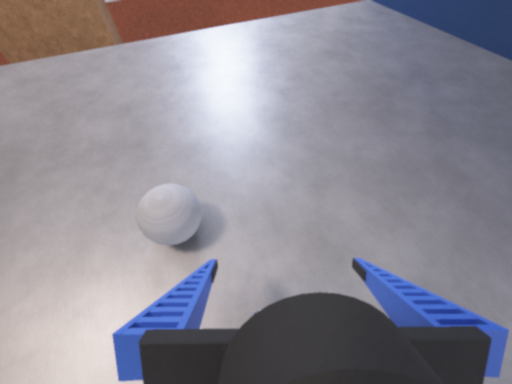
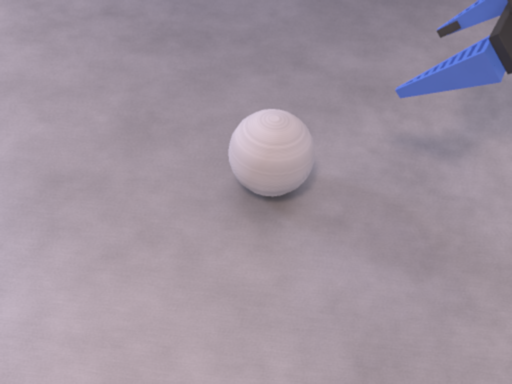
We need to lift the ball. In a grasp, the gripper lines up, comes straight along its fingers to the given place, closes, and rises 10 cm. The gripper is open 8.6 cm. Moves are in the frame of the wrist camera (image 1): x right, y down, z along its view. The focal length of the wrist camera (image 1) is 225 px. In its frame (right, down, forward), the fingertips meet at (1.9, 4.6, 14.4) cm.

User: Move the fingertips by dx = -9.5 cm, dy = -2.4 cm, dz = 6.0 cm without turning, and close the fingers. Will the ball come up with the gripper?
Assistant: Yes

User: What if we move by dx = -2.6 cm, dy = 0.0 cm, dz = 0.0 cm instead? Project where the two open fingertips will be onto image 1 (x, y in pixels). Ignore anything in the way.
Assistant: (177, 263) and (311, 262)

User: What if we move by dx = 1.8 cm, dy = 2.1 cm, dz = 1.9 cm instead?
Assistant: (247, 284) and (366, 283)
